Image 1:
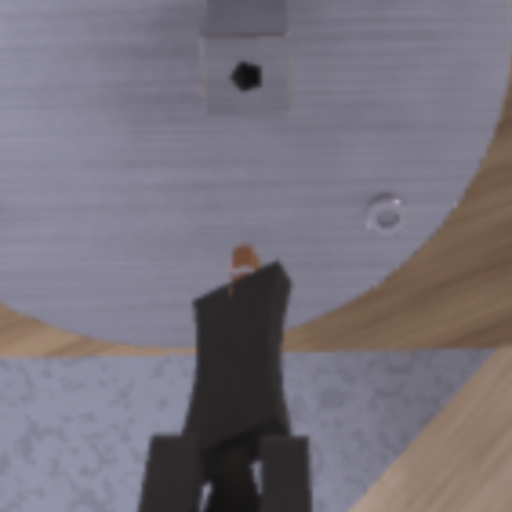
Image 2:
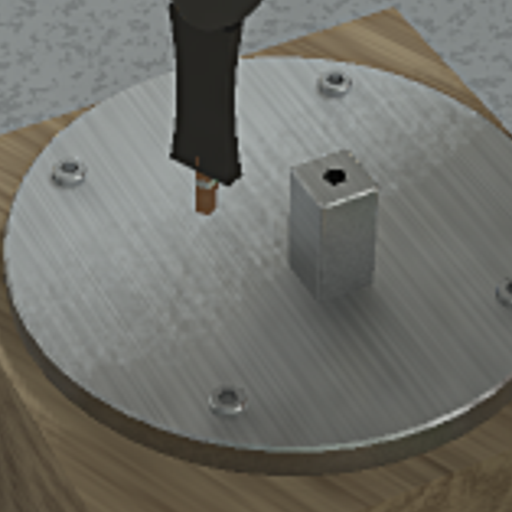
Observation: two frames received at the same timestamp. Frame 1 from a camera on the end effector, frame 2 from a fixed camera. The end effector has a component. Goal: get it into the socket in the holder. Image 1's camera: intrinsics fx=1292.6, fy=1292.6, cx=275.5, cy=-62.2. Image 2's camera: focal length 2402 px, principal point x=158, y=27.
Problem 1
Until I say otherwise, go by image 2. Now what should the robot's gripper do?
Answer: Roll the component 26° clockwise, as seen from its tail end. Shift the component 20.2 mm right and 10.1 mm to the far side. Then slide it straight in.
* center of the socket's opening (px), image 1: x=246, y=76
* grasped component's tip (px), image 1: x=244, y=255
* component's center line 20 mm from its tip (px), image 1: x=239, y=345
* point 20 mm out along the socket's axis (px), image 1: x=241, y=142
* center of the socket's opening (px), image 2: x=334, y=176
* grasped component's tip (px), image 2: x=205, y=208
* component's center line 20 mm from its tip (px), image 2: x=205, y=110
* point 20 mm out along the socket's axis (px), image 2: x=339, y=80
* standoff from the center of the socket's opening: 1.9 mm
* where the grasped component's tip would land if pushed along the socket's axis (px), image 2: x=205, y=217
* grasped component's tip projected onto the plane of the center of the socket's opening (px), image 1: x=244, y=248
